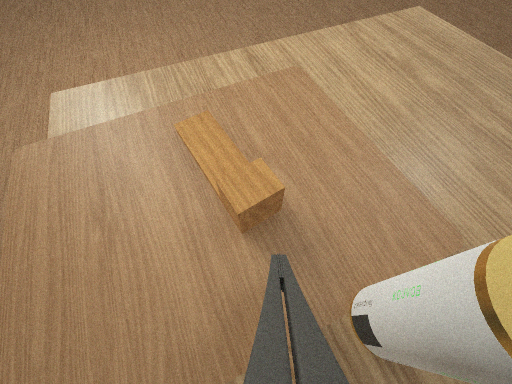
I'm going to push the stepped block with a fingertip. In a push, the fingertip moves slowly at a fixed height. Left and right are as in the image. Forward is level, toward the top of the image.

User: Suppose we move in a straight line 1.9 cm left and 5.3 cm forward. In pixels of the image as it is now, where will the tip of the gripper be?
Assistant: (254, 201)

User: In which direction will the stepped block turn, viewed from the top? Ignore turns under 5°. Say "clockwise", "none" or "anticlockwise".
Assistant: none

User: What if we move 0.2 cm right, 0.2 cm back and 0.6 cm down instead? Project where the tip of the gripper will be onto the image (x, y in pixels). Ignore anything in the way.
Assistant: (280, 264)

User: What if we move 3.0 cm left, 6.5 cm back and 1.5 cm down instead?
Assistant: (239, 357)
